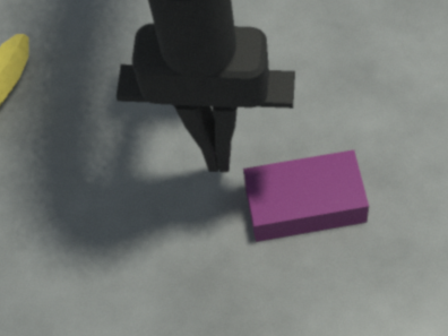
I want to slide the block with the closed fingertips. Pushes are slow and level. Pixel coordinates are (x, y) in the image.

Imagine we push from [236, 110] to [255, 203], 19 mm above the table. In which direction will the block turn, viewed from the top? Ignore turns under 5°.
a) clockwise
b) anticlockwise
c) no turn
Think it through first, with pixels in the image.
In the image, it goes mostly down.
The center of mass is at [305, 195]. Projected to the push's height, it's at [305, 190].
The push's line passes left of the center of mass.
Pushing down, left of the center of mass, turns it counterclockwise.
Answer: b
